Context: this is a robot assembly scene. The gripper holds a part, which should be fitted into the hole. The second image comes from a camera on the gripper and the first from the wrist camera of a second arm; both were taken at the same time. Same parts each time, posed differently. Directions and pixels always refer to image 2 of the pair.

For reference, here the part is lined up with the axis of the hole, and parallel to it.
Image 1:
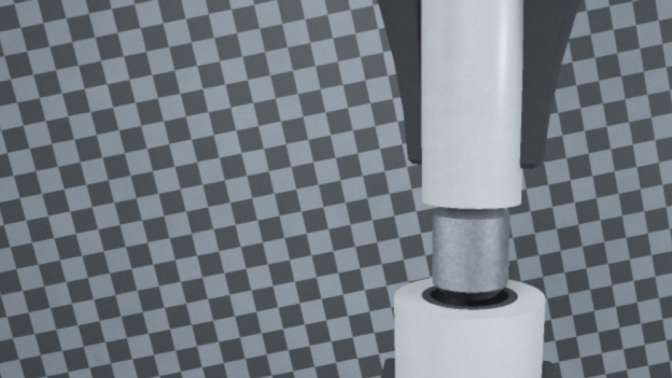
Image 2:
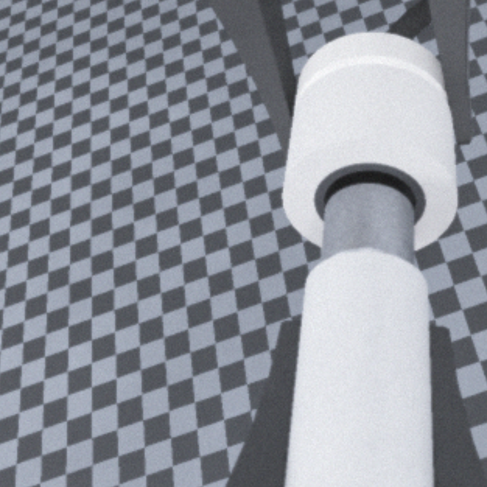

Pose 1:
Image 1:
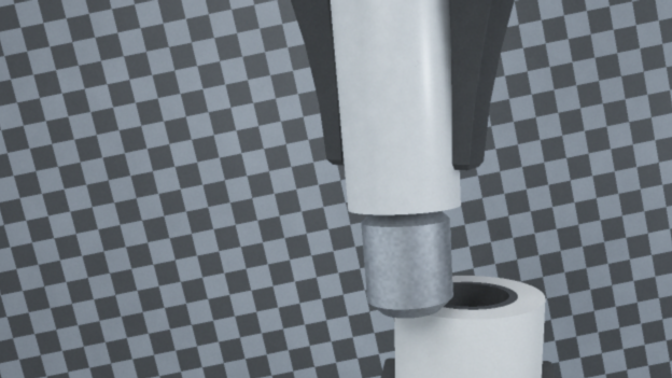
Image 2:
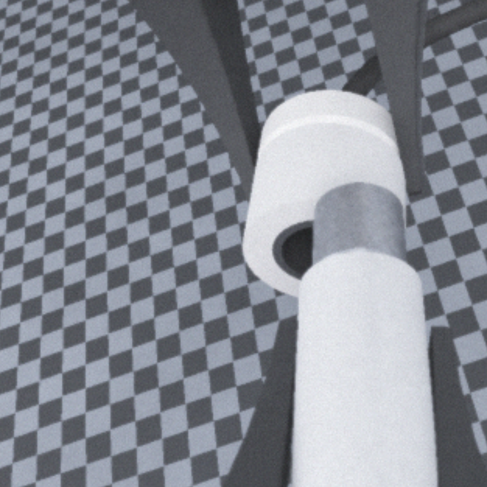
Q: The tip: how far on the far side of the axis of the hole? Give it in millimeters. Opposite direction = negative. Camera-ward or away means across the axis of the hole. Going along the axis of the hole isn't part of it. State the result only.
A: -12.1
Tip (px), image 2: [358, 203]
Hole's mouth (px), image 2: [324, 253]
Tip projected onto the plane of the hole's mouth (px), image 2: [358, 198]
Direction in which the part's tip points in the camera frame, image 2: [-0.02, -0.71, 0.70]

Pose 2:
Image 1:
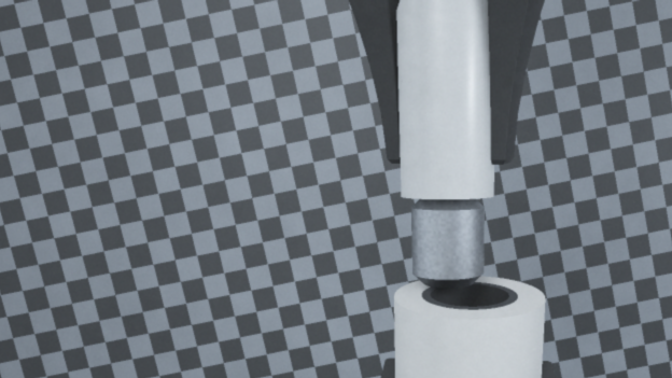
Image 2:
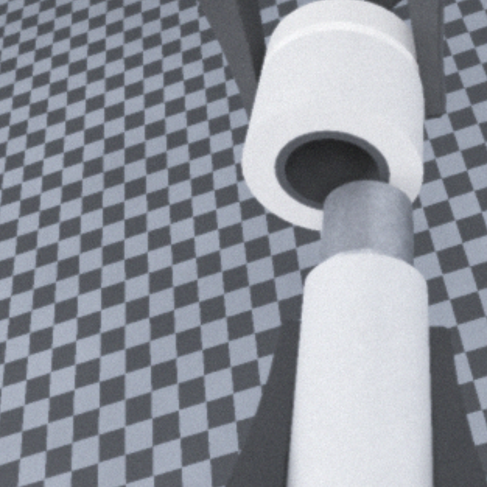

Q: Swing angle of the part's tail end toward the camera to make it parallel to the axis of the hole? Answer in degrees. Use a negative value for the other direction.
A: 2.8

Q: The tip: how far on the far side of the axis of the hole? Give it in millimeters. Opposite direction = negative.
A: 3.9
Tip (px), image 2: [368, 199]
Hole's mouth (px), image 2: [332, 173]
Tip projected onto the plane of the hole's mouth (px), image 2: [368, 197]
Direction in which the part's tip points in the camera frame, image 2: [0.03, -0.74, 0.67]
